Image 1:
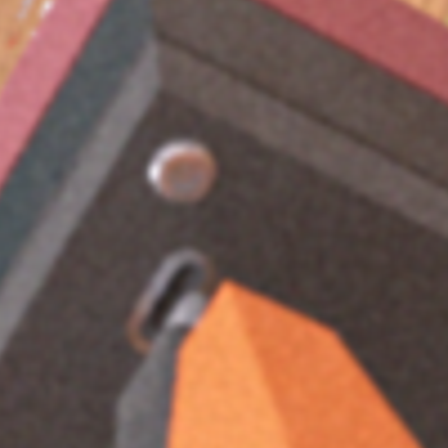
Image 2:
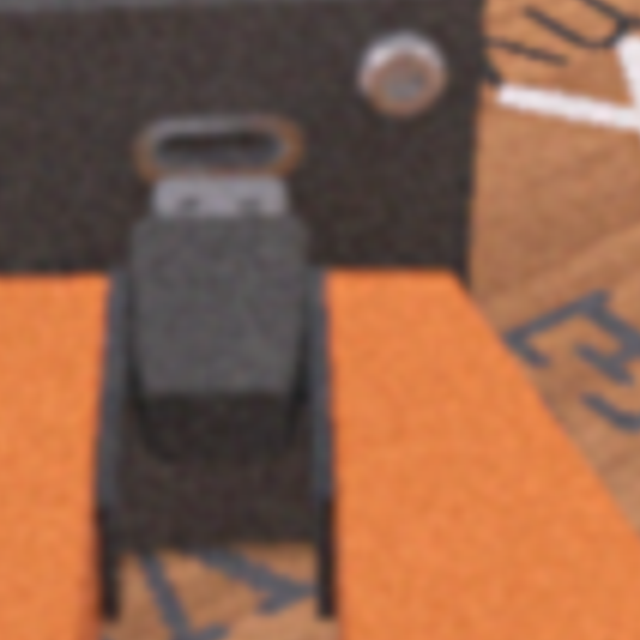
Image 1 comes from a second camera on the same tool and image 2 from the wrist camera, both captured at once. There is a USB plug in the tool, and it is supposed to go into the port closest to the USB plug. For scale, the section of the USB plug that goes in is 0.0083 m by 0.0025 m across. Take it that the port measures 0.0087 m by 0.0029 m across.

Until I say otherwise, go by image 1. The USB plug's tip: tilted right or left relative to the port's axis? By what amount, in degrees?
3 degrees right
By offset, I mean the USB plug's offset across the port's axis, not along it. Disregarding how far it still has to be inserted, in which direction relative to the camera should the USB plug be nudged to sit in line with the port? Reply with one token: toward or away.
toward
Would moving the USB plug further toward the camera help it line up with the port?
Yes
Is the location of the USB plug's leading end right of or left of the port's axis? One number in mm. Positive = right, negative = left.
0.5
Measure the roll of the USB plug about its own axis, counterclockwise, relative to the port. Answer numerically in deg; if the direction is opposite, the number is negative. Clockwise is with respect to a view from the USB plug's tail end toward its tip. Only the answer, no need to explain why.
1
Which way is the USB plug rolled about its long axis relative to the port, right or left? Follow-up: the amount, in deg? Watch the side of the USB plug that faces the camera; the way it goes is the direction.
1 degree left
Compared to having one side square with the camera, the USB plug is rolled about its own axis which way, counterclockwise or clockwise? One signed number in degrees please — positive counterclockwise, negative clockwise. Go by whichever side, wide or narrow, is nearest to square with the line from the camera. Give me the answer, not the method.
-27
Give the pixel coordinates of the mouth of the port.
(171, 303)
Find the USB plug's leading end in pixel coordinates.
(179, 329)
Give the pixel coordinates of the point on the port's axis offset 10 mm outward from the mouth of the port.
(176, 358)
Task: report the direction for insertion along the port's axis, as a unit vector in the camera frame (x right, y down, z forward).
[-0.07, -0.47, 0.88]
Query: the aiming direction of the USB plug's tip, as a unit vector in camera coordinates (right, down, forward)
[-0.01, -0.54, 0.84]
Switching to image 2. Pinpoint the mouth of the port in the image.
(218, 150)
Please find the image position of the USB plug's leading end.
(219, 192)
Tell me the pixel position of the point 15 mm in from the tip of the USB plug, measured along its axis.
(218, 331)
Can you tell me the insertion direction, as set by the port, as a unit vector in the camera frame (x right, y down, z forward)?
[-0.12, -0.54, 0.83]
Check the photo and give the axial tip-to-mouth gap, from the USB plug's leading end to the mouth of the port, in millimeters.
3.8
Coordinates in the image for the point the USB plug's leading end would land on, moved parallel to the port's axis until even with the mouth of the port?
(214, 160)
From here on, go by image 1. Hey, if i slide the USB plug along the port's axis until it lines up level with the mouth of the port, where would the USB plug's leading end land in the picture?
(177, 309)
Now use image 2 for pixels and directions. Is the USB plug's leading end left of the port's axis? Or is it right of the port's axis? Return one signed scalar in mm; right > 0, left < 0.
-0.4
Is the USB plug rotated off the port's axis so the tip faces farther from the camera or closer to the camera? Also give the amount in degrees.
1 degree farther
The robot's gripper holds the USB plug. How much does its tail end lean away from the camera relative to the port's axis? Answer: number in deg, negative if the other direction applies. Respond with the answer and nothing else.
-1
